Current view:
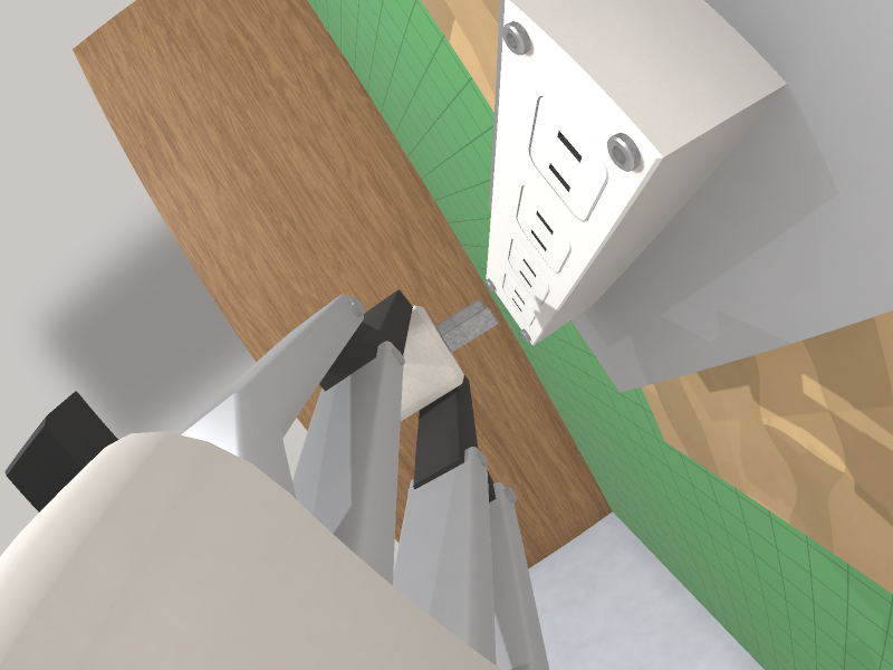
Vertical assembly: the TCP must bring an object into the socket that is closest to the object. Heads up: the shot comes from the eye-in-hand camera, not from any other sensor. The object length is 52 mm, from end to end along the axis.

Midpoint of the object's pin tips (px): x=488, y=310
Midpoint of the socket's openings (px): x=527, y=273
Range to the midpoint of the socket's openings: 17.2 cm
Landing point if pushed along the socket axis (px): x=533, y=281
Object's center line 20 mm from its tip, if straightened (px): x=438, y=343
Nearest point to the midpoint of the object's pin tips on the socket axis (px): x=483, y=302
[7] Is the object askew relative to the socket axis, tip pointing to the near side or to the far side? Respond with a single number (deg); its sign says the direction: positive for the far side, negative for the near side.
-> -4
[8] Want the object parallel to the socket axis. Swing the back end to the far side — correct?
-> No
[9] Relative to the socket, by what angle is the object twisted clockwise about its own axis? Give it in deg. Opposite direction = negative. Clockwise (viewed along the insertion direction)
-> 28
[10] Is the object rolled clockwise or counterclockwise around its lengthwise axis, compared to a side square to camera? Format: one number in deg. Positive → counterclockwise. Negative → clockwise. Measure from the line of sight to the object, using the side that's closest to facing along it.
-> -18
